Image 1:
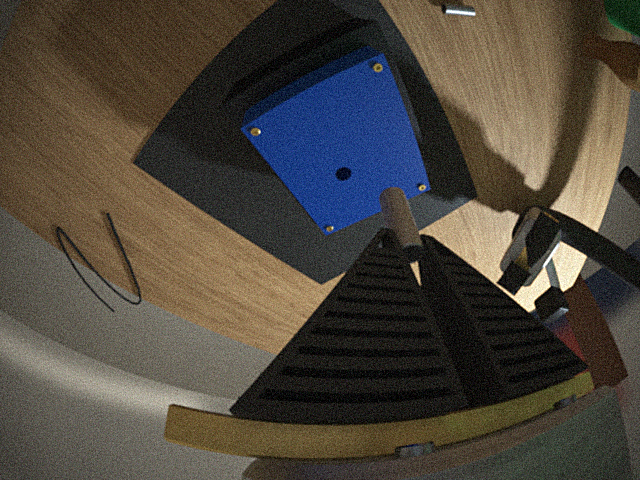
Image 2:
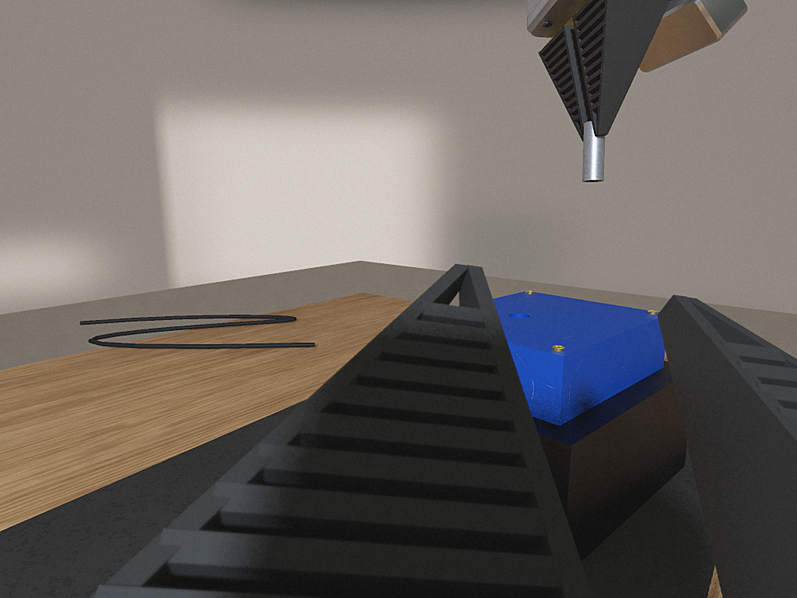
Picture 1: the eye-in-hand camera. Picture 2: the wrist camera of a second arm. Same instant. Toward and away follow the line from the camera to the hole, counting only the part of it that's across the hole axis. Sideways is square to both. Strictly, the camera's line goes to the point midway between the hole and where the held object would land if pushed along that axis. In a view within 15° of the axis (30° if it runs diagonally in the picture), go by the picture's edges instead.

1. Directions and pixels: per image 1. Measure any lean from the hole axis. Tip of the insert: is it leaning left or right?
Right.

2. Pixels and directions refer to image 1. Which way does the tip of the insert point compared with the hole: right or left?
Right

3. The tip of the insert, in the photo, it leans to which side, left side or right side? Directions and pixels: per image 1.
right

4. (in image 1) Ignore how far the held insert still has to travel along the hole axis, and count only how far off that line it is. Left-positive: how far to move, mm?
16.0 mm

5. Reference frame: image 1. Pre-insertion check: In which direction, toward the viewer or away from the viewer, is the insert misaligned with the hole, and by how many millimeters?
Toward the viewer, 27.9 mm

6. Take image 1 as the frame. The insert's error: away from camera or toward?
Toward the camera.

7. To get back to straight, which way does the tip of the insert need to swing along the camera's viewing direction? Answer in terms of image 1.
Toward the camera
